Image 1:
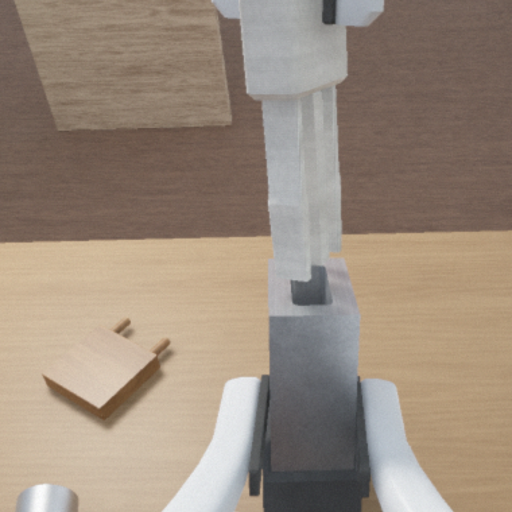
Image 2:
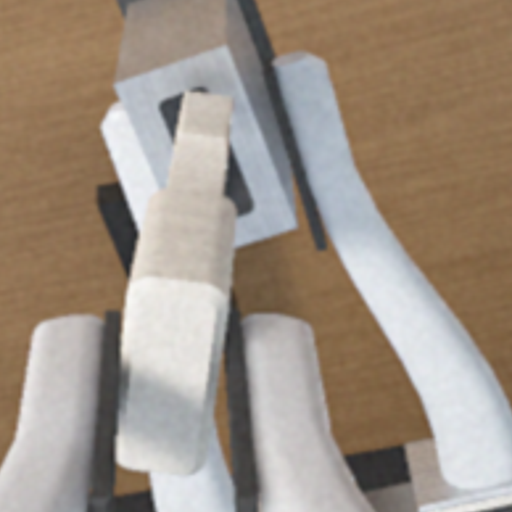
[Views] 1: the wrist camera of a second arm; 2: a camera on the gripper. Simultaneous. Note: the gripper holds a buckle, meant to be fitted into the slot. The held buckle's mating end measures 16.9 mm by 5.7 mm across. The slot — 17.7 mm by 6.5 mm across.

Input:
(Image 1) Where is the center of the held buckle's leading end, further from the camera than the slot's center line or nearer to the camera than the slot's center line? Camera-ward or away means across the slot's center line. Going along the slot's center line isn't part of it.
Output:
further
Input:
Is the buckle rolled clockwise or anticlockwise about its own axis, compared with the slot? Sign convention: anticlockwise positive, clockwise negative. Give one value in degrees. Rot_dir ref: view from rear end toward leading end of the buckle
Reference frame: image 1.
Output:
-27
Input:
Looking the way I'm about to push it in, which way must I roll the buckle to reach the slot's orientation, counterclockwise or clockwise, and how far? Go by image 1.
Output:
Counterclockwise, 27°.
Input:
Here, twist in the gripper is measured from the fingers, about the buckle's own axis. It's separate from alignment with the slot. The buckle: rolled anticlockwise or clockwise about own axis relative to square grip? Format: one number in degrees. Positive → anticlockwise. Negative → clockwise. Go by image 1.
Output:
-6
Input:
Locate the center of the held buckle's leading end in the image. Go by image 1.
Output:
(310, 263)
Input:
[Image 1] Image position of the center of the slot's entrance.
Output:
(309, 284)
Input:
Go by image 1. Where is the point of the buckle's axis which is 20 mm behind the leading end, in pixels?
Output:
(303, 143)
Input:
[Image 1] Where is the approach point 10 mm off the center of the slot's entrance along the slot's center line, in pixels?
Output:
(310, 226)
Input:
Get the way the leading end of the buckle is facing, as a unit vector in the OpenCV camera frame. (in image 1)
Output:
[0.05, 0.90, 0.44]
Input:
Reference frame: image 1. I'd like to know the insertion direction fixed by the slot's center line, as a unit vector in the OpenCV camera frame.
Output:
[-0.01, 0.90, 0.43]
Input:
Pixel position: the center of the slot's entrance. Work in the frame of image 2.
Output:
(207, 157)
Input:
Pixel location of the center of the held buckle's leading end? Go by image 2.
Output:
(202, 153)
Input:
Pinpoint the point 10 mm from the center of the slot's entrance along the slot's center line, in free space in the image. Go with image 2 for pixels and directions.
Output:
(207, 195)
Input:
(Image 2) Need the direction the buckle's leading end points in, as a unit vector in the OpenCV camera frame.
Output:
[0.10, -0.47, 0.88]
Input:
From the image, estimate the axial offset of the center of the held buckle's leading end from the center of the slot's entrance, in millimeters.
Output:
3.0 mm
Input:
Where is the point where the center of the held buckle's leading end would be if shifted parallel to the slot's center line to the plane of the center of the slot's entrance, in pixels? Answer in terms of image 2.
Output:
(202, 142)
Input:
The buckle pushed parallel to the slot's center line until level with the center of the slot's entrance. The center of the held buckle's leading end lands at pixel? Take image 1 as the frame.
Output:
(310, 279)
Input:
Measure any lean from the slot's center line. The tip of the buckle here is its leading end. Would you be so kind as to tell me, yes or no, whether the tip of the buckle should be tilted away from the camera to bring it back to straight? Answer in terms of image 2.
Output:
Yes
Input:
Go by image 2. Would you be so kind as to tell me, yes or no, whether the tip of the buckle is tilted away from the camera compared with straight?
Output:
No
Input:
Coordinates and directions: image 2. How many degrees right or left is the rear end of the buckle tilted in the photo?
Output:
3° left.
